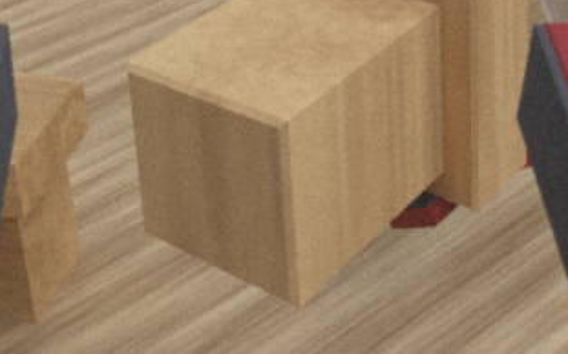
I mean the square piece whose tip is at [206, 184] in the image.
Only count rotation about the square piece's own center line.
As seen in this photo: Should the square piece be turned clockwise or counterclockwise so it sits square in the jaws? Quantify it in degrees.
counterclockwise, 22.2°
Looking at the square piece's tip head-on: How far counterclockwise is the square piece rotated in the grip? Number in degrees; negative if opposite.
-22.2
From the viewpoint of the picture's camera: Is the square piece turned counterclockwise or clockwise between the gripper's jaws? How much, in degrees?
clockwise, 22.2°
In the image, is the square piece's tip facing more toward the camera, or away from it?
toward
